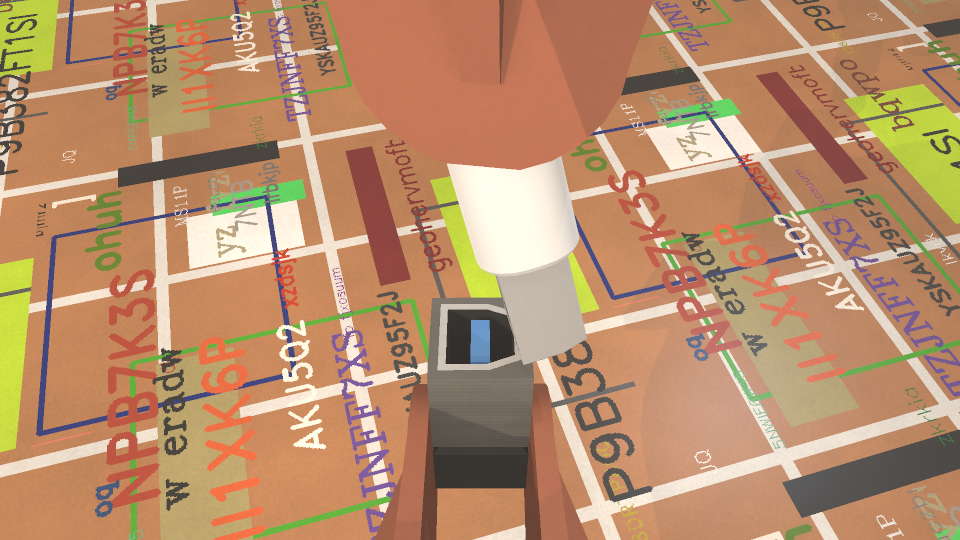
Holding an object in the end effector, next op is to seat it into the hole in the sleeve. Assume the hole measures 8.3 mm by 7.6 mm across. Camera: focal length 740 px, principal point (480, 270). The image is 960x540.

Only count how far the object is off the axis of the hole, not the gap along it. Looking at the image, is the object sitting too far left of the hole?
No

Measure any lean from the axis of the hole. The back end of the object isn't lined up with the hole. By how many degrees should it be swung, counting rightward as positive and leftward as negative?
+15°

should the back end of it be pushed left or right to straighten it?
right

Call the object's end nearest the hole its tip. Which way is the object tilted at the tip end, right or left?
Right

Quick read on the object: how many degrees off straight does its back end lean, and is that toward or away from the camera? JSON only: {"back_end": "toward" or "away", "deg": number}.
{"back_end": "away", "deg": 12}

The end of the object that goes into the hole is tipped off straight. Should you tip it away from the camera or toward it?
away

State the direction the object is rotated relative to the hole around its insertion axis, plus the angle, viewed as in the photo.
counterclockwise, 10°

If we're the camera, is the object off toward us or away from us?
toward us

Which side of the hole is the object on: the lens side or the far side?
the lens side

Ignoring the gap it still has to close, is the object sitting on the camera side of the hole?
Yes
